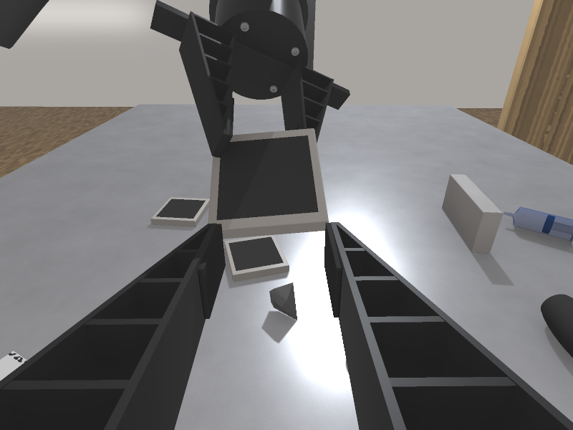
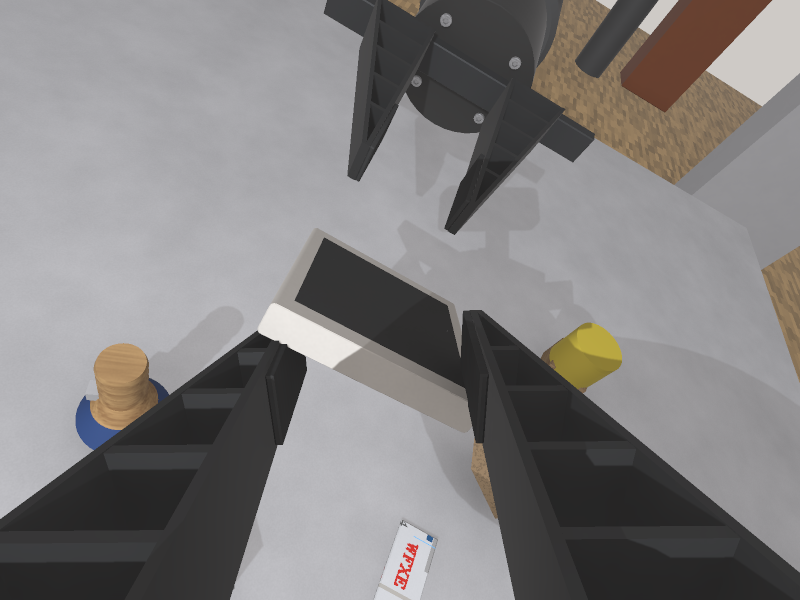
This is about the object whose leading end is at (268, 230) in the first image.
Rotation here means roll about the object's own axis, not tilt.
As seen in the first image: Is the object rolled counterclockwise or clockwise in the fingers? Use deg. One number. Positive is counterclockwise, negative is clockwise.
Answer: 31
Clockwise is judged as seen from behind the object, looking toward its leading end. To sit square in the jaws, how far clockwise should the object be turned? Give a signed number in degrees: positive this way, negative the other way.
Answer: -31
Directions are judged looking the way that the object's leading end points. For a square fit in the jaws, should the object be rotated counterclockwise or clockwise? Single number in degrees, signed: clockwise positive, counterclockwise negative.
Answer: -31
